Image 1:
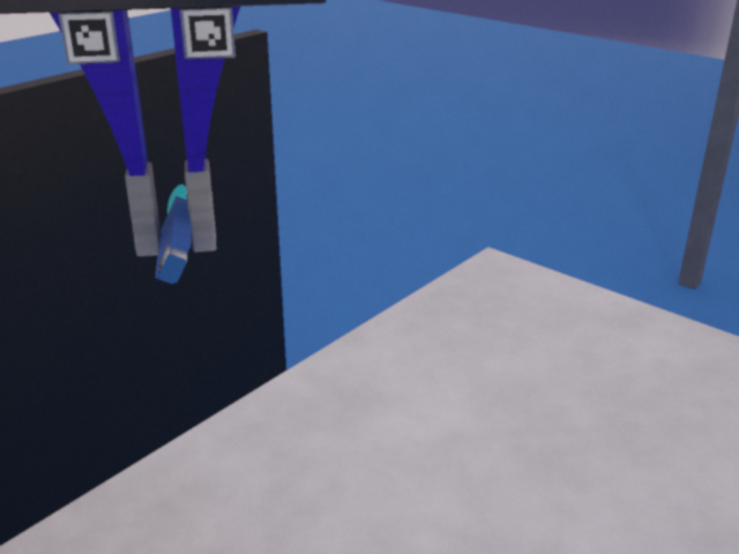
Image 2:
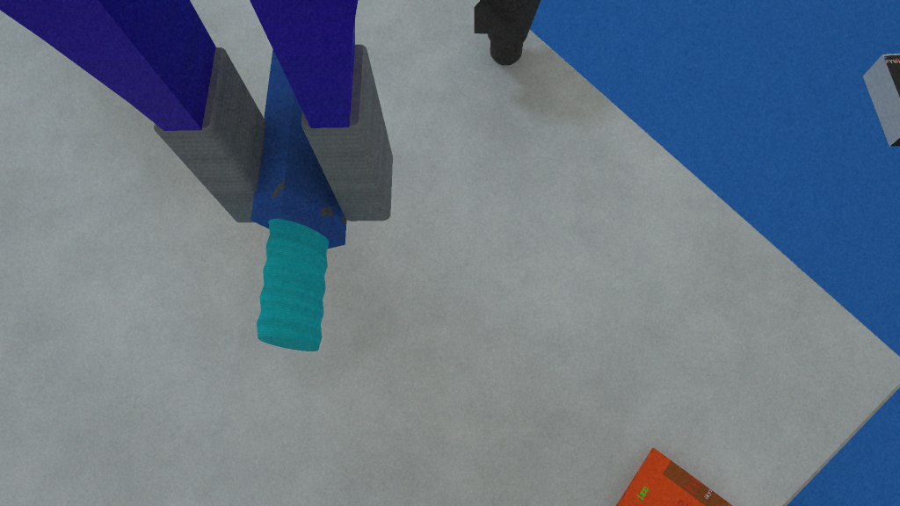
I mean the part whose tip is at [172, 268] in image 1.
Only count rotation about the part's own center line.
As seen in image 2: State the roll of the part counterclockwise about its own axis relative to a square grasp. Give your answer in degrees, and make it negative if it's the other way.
27

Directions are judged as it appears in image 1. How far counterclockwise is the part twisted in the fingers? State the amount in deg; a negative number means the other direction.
-27

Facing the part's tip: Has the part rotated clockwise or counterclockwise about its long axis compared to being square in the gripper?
clockwise

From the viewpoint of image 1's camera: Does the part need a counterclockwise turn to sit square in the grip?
yes
